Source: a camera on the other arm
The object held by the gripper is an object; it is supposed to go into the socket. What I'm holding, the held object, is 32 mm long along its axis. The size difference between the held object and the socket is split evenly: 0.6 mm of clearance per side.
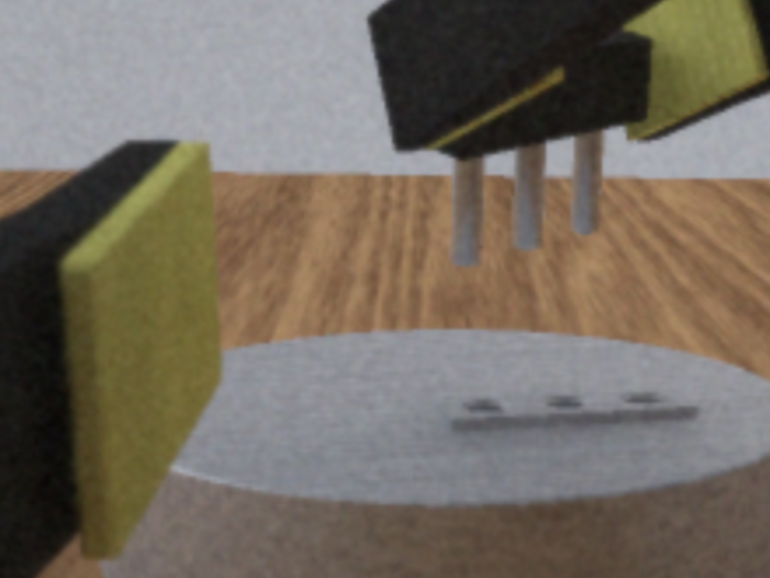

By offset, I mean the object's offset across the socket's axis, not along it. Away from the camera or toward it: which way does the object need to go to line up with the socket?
toward

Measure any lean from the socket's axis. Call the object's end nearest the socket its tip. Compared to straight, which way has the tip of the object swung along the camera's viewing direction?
Away from the camera

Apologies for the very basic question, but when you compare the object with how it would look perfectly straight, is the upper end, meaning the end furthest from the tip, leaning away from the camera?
No

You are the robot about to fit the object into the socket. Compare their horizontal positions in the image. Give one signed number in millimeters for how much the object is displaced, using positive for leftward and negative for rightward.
+6.5 mm

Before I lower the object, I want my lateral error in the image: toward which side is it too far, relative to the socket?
The left.

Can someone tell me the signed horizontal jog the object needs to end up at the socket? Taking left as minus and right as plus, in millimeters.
+6.5 mm

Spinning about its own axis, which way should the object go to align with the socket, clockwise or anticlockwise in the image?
It should go clockwise.
